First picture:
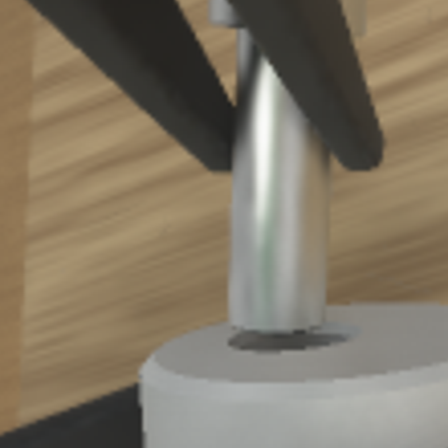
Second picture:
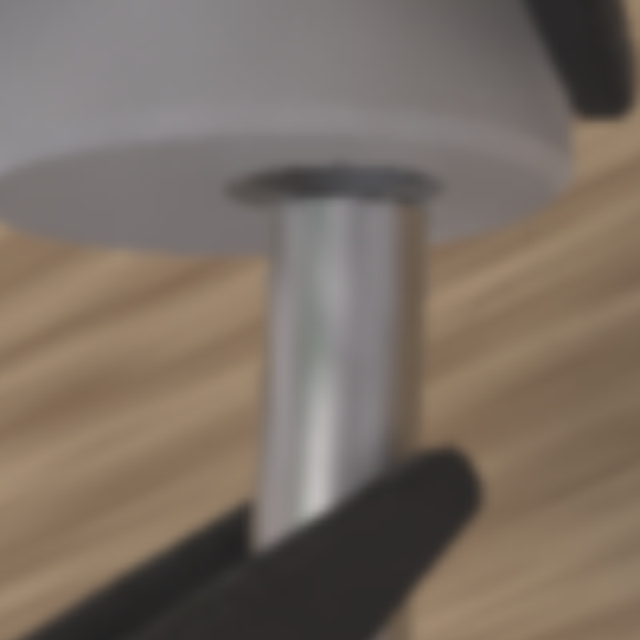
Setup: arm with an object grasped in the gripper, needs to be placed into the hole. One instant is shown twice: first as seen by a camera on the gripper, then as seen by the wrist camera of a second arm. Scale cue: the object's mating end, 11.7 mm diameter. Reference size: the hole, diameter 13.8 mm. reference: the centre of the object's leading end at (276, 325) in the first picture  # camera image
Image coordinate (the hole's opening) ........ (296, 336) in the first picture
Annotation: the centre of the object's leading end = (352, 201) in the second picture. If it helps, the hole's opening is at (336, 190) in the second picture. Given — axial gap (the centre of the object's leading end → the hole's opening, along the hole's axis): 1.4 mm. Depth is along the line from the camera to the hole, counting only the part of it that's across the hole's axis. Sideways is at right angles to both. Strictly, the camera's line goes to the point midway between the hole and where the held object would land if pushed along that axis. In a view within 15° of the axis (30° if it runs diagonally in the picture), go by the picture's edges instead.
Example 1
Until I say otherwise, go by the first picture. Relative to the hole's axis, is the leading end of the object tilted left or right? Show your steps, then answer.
Leading end at (276, 325)
20 mm back along its center line: (282, 170)
If it were straight, that would be at (267, 169)
The difference has a component of 15.7 px right
At about 8.54 px/mm, that's 15.7 / 8.54 = 1.8 mm
Its tail end leans asin(1.8 / 20) = 5° that way, so its leading end points left
Final answer: left
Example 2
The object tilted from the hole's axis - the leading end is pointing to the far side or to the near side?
far side
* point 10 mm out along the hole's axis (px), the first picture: (291, 258)
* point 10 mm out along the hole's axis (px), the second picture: (337, 317)
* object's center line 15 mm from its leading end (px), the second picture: (341, 399)
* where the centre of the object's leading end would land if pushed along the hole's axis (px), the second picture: (352, 183)
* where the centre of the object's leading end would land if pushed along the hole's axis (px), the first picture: (277, 336)
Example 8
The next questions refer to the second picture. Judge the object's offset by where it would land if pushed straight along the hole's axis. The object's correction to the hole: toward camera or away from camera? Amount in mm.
Away from camera, 2.0 mm.
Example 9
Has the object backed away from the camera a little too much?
No
